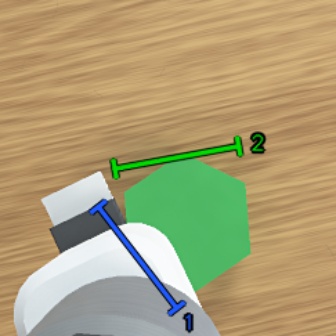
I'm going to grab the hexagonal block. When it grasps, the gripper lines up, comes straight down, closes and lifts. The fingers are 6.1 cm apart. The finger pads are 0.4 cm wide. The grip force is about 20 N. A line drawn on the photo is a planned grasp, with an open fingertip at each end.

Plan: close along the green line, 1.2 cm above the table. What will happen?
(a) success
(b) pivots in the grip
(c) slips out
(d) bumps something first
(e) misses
c
